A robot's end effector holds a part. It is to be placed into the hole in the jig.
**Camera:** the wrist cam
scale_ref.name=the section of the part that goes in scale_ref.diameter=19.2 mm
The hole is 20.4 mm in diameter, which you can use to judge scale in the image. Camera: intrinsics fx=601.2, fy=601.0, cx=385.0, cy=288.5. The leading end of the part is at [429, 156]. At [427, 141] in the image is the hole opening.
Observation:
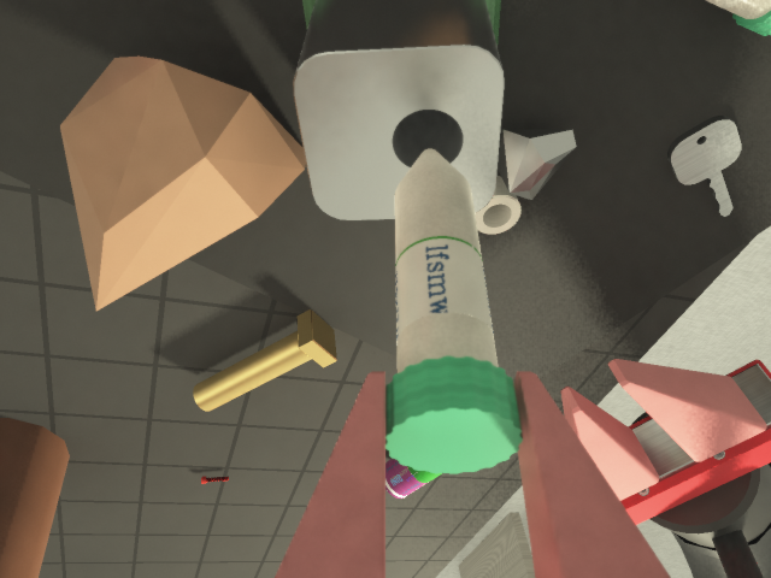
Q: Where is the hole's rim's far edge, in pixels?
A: [429, 171]
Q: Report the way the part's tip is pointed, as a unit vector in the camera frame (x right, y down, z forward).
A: [0.00, -0.74, 0.67]
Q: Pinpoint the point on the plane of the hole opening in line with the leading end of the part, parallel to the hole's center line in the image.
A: [428, 130]
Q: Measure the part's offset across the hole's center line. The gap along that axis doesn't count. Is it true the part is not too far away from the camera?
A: Yes
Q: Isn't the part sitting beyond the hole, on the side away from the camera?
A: No
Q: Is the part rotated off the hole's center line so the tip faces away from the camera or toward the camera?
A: Toward
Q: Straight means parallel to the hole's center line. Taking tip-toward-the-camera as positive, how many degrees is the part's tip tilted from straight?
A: 2.5 degrees
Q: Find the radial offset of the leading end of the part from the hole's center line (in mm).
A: 3.6 mm
